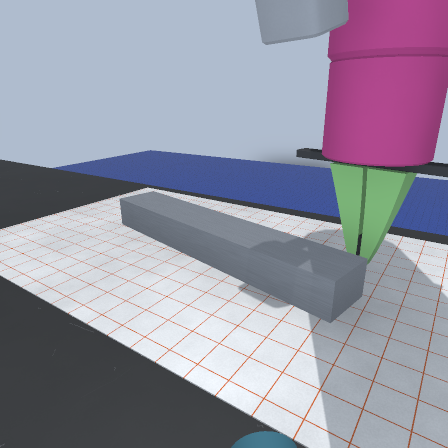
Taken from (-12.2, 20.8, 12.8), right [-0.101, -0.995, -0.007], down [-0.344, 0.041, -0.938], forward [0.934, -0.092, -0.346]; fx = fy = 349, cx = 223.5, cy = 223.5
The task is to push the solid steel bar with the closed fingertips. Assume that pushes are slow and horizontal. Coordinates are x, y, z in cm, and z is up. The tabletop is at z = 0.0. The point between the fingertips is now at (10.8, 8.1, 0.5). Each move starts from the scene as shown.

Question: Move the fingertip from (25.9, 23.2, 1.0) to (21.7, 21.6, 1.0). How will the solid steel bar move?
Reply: It slides along with almost no turn.

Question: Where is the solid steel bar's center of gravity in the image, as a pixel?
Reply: (215, 237)

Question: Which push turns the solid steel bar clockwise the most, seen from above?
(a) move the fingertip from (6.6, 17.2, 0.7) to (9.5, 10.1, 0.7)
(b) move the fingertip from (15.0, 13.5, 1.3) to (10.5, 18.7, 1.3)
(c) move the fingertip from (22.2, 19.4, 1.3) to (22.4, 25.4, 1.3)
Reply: (b)

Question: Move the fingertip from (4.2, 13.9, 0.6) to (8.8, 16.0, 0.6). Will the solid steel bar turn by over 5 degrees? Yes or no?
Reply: No

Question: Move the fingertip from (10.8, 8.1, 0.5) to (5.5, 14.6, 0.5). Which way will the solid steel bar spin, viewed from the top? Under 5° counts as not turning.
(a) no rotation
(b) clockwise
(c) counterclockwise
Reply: b

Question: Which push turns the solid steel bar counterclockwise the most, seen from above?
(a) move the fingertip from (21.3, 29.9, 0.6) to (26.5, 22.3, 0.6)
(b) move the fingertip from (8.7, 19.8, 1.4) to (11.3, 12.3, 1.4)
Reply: (b)

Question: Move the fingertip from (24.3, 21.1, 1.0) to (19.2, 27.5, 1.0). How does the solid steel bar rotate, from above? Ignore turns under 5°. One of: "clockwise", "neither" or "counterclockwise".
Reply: counterclockwise
